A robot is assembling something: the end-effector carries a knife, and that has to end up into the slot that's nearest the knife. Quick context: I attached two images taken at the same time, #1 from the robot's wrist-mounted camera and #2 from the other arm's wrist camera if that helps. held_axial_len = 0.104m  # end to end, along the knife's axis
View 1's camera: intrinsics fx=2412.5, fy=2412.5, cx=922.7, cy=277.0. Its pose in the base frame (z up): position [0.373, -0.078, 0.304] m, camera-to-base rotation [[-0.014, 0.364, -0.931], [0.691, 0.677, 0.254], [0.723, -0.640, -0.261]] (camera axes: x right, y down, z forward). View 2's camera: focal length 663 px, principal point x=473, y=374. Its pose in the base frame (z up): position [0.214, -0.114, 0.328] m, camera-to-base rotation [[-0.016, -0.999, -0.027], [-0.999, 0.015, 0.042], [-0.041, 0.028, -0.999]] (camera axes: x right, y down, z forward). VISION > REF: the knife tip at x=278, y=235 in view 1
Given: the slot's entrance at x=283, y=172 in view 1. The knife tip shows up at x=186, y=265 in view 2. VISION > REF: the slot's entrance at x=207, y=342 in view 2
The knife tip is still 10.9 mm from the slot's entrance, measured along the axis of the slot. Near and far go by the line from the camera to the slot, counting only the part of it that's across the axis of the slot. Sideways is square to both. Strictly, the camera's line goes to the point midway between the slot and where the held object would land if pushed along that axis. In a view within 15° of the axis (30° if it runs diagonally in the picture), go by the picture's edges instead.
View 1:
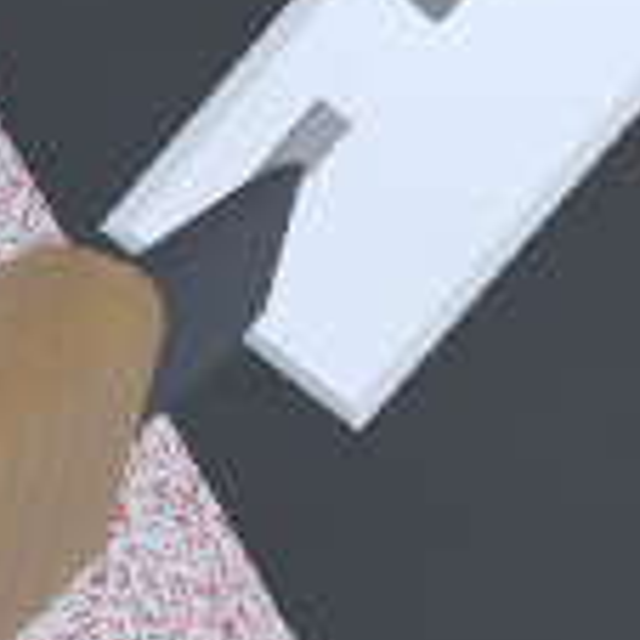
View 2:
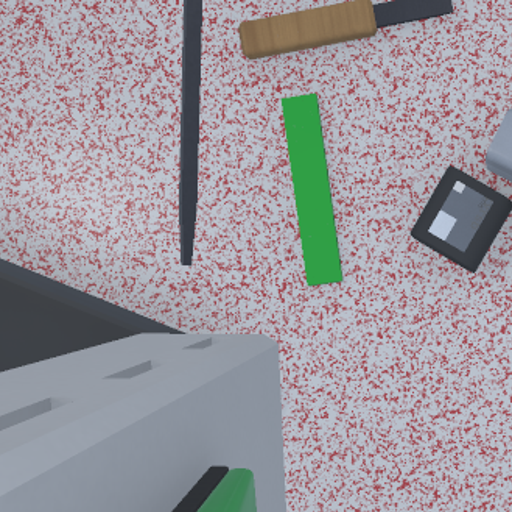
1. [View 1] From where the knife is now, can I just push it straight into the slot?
No. Tilt the knife's back end 5.4° to the right, pivoting on its tip. Roll it 23.8° clockwise, as seen from its back end. Move the knife 1.5 mm to the left and 2.0 mm toward the top of the picture. Then guide it straight in.
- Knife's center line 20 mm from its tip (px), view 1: x=182, y=311
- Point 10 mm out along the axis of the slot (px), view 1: x=256, y=202
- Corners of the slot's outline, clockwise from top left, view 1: x=319, y=96, x=353, y=124, x=247, y=248, x=213, y=221
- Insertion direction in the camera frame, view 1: [-0.08, -0.24, 0.97]
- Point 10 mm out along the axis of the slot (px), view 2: x=202, y=272
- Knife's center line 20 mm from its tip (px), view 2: x=189, y=118
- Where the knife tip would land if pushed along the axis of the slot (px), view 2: x=191, y=342
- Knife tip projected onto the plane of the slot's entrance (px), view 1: x=306, y=200

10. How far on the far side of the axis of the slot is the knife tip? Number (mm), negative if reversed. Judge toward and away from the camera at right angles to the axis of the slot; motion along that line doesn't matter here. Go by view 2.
1.3

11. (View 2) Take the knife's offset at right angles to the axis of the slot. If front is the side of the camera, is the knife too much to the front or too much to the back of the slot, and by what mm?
Too much to the back, 1.3 mm.

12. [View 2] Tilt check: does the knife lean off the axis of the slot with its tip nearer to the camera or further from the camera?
Nearer
